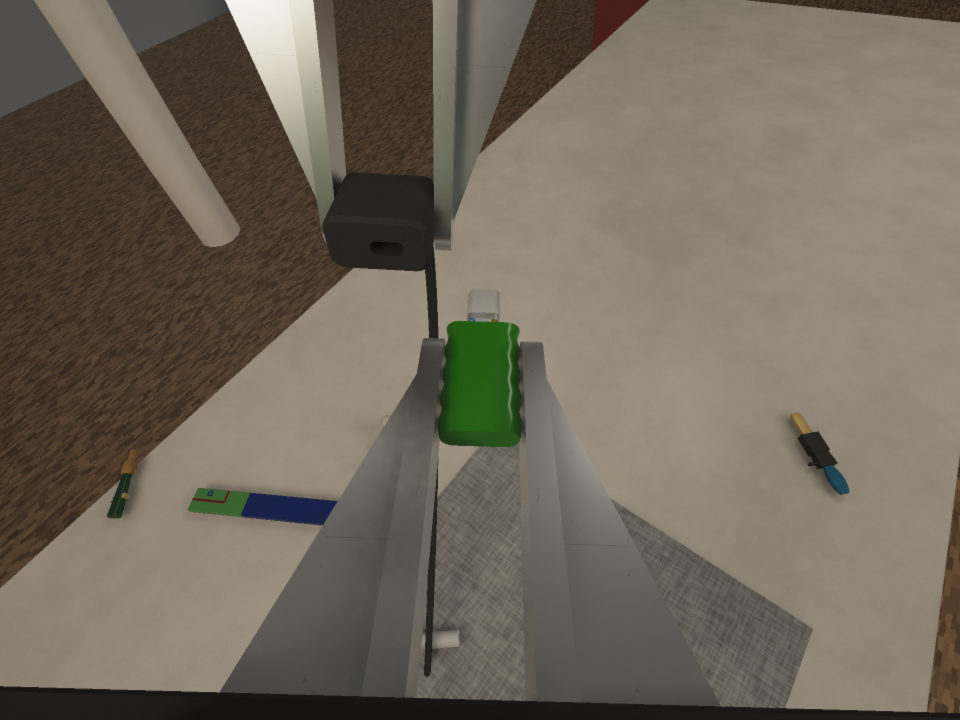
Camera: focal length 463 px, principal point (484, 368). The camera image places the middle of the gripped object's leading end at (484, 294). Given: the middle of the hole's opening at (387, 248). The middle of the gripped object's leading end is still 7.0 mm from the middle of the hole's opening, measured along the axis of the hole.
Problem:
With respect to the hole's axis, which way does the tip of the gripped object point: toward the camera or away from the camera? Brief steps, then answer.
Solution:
Tip at (484, 294)
30 mm back along its center line: (480, 399)
If it were straight, that would be at (478, 395)
The difference has a component of 3.8 px away from the camera
At about 3.18 px/mm, that's 3.8 / 3.18 = 1.2 mm
Its tail end leans asin(1.2 / 30) = 2° that way, so its tip points toward the camera
Final answer: toward
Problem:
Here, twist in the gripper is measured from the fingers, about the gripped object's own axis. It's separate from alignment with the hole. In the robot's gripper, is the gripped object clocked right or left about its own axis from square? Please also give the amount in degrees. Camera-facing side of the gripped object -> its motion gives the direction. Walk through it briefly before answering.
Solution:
Across its tip, its midline runs from (468, 293) to (500, 294)
Square in the fingers, that would run from (468, 293) to (500, 294)
So it's rolled about 0°
Final answer: 0°
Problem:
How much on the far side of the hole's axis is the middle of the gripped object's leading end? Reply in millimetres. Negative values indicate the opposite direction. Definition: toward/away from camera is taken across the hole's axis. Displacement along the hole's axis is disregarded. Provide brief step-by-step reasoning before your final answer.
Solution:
Tip at (484, 294), hole at (387, 248)
Gap along the axis ≈ 7.0 mm
Pushed straight in, it lands at (485, 275)
Its miss has a component of 6.7 px away from the camera
Scale that way ≈ 3.38 px/mm
Offset = 6.7 / 3.38 = 2.0 mm
Final answer: +2.0
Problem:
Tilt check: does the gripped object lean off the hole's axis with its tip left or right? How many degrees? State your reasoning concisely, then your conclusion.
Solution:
Tip at (484, 294)
30 mm back along its center line: (480, 399)
If it were straight, that would be at (478, 395)
The difference has a component of 4.0 px right
At about 5.07 px/mm, that's 4.0 / 5.07 = 0.8 mm
Its tail end leans asin(0.8 / 30) = 2° that way, so its tip points left
Final answer: left, 2°
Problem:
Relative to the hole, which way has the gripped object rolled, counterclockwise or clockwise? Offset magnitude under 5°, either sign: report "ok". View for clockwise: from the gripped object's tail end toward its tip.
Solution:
ok
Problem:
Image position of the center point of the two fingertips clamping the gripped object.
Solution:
(482, 347)
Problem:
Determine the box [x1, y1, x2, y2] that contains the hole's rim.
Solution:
[370, 241, 404, 256]
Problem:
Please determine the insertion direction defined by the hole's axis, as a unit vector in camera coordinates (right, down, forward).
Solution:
[0.04, -0.76, 0.65]
